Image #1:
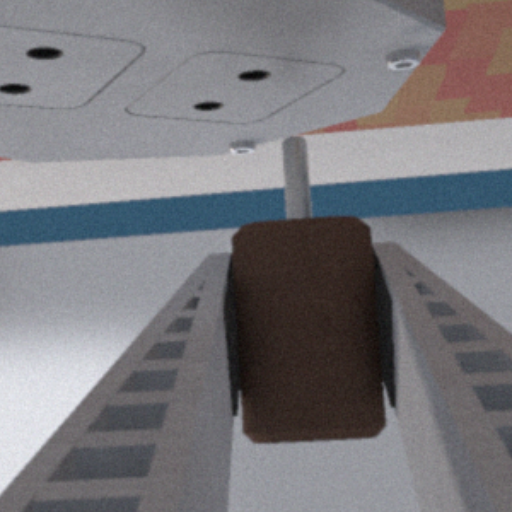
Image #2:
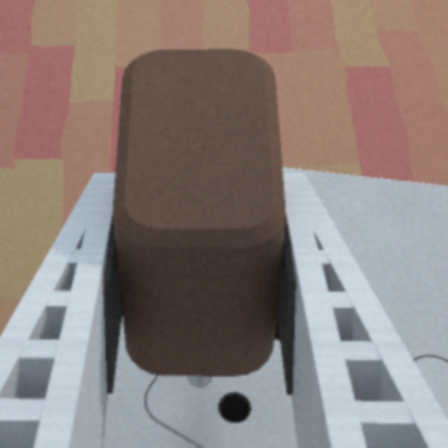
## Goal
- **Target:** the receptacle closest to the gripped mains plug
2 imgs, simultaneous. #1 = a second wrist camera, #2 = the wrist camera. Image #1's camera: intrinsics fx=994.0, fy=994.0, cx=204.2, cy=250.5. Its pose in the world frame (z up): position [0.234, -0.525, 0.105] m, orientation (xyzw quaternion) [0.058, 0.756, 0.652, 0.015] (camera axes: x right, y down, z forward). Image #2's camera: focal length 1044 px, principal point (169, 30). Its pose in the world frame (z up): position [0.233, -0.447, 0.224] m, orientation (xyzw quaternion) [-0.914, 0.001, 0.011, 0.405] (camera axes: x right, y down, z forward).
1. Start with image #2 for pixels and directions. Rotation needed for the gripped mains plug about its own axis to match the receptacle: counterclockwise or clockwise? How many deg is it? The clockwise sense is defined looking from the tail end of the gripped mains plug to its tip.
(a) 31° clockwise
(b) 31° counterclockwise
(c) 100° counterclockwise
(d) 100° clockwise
a
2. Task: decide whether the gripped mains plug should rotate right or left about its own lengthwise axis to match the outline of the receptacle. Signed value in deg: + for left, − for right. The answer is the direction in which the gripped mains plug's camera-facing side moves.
31
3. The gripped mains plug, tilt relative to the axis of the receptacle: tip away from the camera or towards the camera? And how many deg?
0°
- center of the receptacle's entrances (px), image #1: (230, 91)
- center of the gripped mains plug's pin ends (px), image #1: (294, 152)
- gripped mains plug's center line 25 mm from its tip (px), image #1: (303, 286)
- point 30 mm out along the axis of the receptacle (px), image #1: (239, 249)
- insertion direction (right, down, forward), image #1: [-0.05, -0.99, 0.15]
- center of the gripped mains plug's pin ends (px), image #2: (199, 328)
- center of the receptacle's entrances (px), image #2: (259, 366)
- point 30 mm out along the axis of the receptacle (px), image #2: (266, 271)
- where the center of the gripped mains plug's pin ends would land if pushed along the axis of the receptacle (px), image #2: (199, 365)
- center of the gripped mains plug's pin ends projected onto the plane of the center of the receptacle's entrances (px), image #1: (289, 87)
